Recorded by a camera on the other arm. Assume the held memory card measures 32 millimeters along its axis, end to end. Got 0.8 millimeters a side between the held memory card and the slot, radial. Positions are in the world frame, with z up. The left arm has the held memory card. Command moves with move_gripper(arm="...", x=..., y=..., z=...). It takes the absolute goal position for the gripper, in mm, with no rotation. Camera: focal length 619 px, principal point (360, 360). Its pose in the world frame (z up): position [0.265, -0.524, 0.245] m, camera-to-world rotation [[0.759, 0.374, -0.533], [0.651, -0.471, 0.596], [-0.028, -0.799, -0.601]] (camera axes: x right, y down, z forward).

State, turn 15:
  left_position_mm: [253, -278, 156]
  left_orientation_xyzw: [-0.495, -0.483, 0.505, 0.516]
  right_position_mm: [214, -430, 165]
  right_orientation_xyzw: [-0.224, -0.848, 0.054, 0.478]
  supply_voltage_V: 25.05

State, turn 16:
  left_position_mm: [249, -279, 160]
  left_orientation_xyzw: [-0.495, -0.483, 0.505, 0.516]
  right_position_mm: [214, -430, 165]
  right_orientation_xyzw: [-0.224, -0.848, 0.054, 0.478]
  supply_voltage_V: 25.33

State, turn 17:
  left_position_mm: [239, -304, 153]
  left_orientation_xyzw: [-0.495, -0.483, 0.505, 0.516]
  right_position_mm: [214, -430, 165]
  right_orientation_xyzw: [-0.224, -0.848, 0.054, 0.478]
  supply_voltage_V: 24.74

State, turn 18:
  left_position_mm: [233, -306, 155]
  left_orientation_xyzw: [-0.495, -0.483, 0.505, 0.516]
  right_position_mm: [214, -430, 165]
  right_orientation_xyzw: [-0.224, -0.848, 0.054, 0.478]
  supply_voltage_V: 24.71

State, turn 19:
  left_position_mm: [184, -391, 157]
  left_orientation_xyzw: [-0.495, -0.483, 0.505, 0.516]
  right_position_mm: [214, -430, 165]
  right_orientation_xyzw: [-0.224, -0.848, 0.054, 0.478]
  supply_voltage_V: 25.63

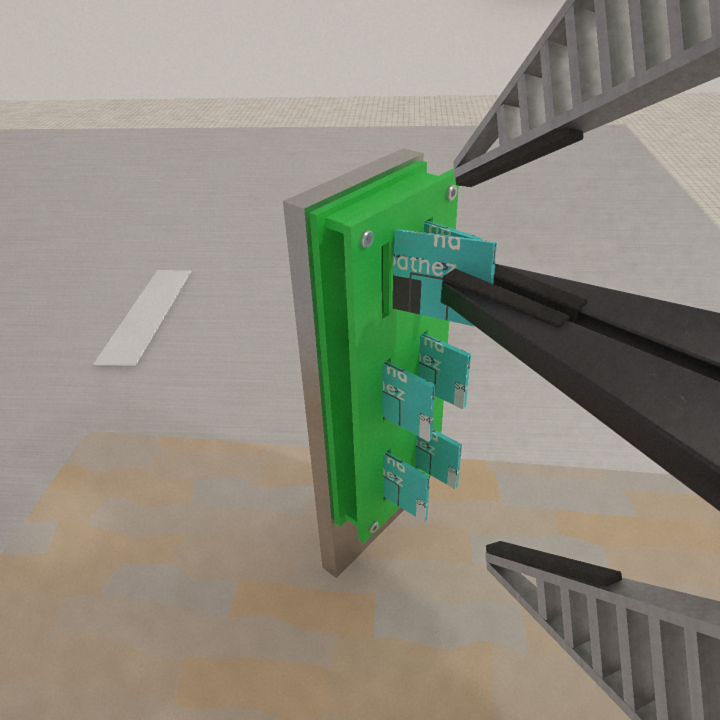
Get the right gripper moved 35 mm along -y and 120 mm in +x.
move_gripper(arm="right", x=334, y=-465, z=165)
